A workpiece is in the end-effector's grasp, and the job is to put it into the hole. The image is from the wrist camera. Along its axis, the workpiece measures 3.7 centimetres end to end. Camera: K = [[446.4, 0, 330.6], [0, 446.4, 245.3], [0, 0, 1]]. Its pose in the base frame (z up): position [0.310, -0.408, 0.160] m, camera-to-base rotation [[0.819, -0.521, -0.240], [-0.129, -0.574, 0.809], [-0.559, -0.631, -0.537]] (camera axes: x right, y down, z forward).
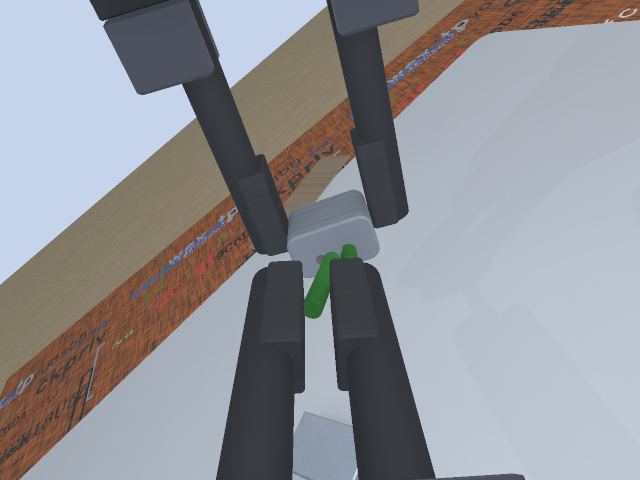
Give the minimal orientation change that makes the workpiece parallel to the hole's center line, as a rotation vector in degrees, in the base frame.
[9, 2, 13]
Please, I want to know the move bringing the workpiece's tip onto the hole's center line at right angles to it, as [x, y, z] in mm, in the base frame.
[-9.3, -0.4, -3.3]
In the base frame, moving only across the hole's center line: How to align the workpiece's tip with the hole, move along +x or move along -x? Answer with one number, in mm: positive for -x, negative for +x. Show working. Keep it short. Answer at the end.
Move right ≈ -6.4 mm, along [0.87, -0.07, -0.50]
Move farther from the camera ≈ 7.5 mm, along [-0.50, -0.12, -0.86]
x: -6.4 × 0.87 + 7.5 × -0.5 = -9.3 mm
=> 9.3
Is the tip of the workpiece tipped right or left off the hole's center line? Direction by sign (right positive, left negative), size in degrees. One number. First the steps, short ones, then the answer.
Tip at (337, 246)
30 mm back along its center line: (317, 295)
If it were straight, that would be at (344, 296)
The difference has a component of 27.0 px left
At about 3.4 px/mm, that's 27.0 / 3.4 = 7.9 mm
Its rear end leans asin(7.9 / 30) = 15° that way, so its tip points right
=> 15
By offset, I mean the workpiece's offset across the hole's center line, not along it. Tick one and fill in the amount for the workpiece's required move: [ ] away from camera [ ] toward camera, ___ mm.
Away from camera, 7.5 mm
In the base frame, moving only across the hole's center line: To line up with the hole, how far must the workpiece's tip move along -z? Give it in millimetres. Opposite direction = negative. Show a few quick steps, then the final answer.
Move right ≈ -6.4 mm, along [0.87, -0.07, -0.50]
Move farther from the camera ≈ 7.5 mm, along [-0.50, -0.12, -0.86]
z: -6.4 × -0.5 + 7.5 × -0.86 = -3.2 mm
=> 3.2
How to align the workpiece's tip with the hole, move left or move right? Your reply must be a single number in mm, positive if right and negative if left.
-6.4
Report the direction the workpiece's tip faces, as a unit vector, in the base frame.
[0.22, 0.94, -0.27]
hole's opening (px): (321, 259)
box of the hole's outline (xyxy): [315, 254, 326, 264]
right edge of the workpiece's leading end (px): (342, 247)
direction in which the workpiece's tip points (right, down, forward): [0.21, -0.48, 0.85]
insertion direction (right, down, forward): [-0.05, -0.48, 0.87]
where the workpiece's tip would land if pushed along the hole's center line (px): (337, 240)
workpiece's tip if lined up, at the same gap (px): (321, 266)
